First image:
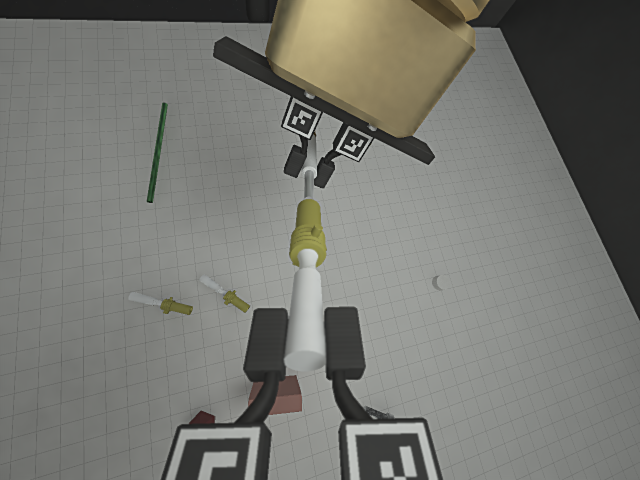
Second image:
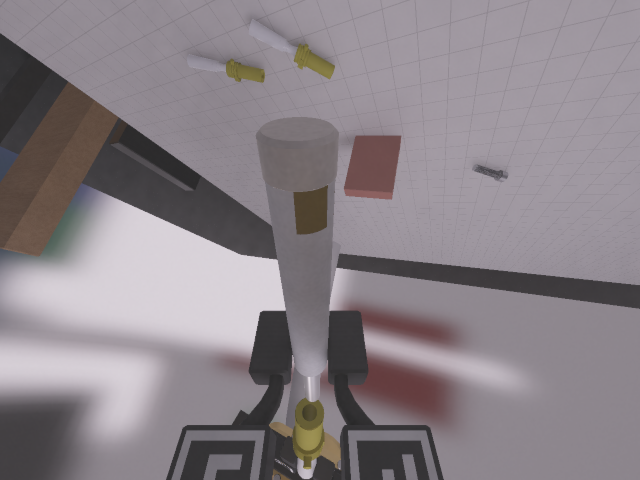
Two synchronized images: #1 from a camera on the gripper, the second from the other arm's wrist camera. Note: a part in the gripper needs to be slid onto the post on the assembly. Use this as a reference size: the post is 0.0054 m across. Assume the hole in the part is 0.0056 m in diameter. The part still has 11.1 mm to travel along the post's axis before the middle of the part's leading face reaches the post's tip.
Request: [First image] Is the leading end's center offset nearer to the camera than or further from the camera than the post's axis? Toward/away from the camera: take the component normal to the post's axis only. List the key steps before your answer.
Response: The first image: leading end at [308, 208], post at [308, 200]
The second image: leading end at [309, 412], post at [312, 393]
Let g be the gap along the axis, d the offset away from the first image's camera, and s the offset to the right in the first image
s ≈ 0.0 mm
In the first image it looks 3.7 mm out along the axis: 0.58 g + 0.82 d = 3.7
In the second image it looks 6.0 mm out along the axis: 0.29 g - 0.85 d + 0.45 s = 6.0
Solving: g = 11.0 mm, d = -3.3 mm
Final answer: nearer
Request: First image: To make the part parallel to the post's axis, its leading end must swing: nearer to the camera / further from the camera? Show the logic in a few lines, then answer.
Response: If it were straight, the part would be seen about 37° from end-on
It's seen about 31° from end-on
Its back end leans 37 - 31 = 6° nearer to the camera, so its leading end points further from the camera
Final answer: nearer
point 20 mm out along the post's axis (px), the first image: [308, 226]
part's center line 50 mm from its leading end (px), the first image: [306, 291]
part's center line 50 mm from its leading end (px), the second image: [307, 453]
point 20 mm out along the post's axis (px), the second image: [313, 410]
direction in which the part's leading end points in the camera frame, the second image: [0.05, -0.81, -0.58]
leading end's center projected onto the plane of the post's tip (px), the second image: [308, 403]
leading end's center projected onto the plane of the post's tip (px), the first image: [309, 195]
